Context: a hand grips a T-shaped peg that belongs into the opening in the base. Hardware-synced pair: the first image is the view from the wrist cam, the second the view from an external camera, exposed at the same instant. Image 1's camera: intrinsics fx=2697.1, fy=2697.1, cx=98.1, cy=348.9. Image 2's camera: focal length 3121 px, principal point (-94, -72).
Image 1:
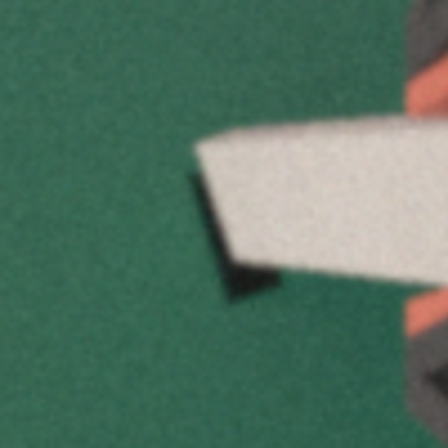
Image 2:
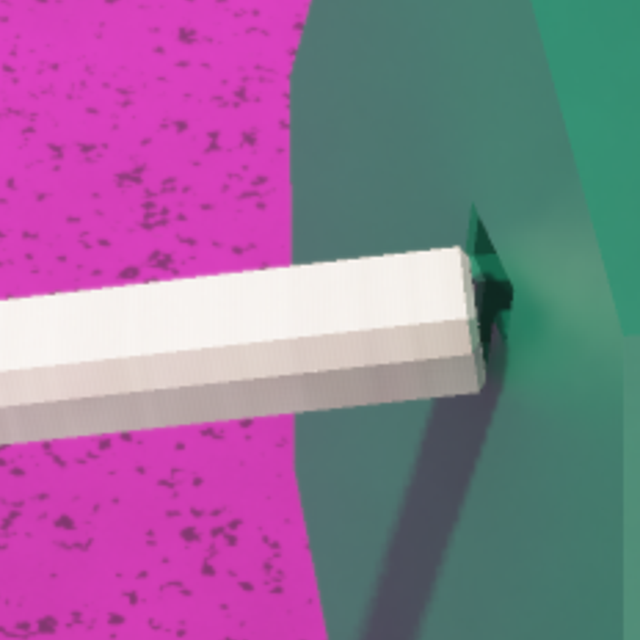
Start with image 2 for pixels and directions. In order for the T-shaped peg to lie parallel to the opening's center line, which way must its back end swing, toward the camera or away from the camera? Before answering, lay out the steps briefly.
If it were straight, the T-shaped peg would be seen about 74° from end-on
It's seen about 91° from end-on
Its back end leans 91 - 74 = 17° away from the camera, so its tip points toward the camera
Final answer: Toward
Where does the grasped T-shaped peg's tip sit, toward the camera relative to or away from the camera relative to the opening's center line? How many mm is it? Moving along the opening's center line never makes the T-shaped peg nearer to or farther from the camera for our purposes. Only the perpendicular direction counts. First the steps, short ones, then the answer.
Tip at (479, 331), opening at (484, 304)
Gap along the axis ≈ 1.1 mm
Pushed straight in, it lands at (494, 330)
Its miss has a component of 7.5 px toward the camera
Scale that way ≈ 4.02 px/mm
Offset = 7.5 / 4.02 = 1.9 mm
Final answer: 1.9 mm toward
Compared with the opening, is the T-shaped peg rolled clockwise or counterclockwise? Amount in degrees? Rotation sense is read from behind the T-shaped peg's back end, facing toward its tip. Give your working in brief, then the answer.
Across its tip, its midline runs from (472, 287) to (485, 373)
Matched to the opening, that would run from (473, 289) to (485, 372)
So it's rolled about 3° counterclockwise
Final answer: 3 deg counterclockwise
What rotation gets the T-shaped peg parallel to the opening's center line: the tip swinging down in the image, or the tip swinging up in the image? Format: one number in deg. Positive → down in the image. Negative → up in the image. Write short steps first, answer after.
Tip at (479, 331)
30 mm back along its center line: (64, 378)
If it were straight, that would be at (63, 356)
The difference has a component of 22.3 px down in the image
At about 14.12 px/mm, that's 22.3 / 14.12 = 1.6 mm
Its back end leans asin(1.6 / 30) = 3° that way, so its tip points up in the image
Final answer: 3
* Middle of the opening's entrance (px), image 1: (276, 218)
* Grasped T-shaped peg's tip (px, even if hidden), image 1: (269, 181)
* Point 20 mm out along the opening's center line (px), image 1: (267, 184)
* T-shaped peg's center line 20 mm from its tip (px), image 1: (343, 181)
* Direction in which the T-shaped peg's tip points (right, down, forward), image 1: [-0.18, -0.06, 0.98]
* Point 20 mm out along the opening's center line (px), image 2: (211, 321)
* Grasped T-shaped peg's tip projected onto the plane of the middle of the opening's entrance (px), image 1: (269, 183)
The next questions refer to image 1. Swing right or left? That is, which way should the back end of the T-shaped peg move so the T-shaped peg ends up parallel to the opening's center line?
Left
